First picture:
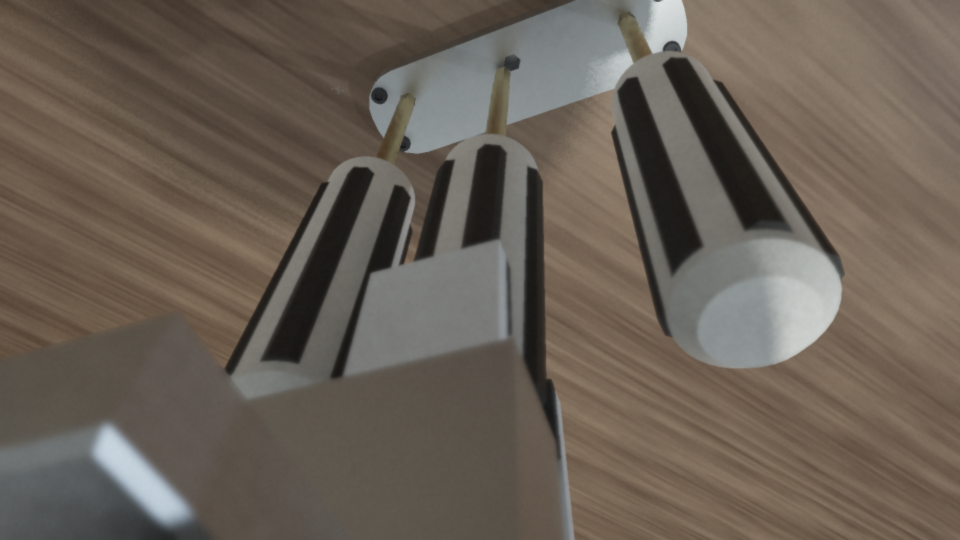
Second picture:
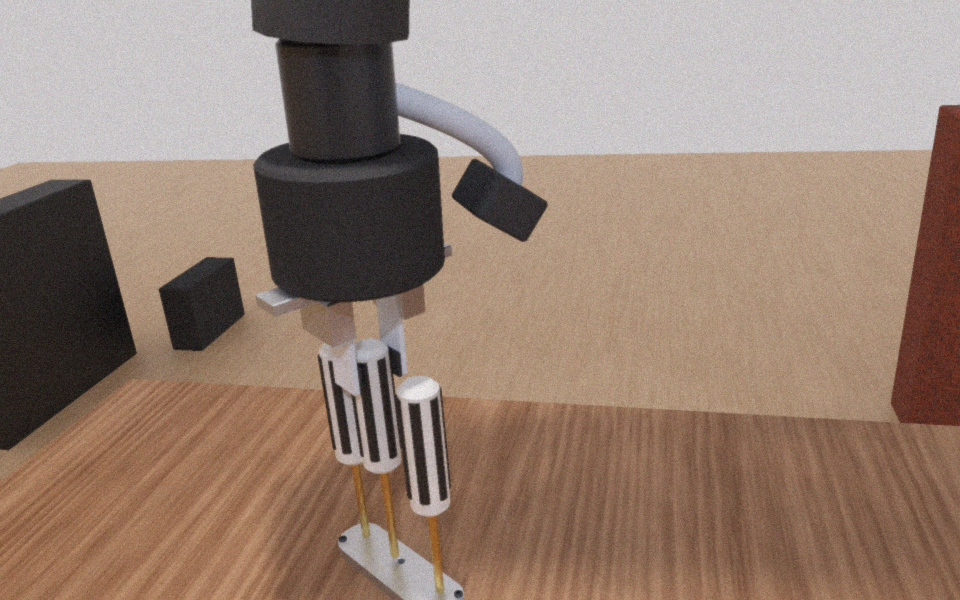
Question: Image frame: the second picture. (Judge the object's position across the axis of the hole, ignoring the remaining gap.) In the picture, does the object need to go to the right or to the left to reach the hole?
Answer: It needs to go to the right.
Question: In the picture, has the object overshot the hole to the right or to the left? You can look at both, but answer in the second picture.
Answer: It has overshot to the left.
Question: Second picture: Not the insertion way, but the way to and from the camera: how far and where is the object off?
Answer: 2.1 mm too far from the camera
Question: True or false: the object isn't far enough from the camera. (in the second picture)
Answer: False
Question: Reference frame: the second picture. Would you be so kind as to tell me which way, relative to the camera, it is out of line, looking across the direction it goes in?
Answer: Away from the camera
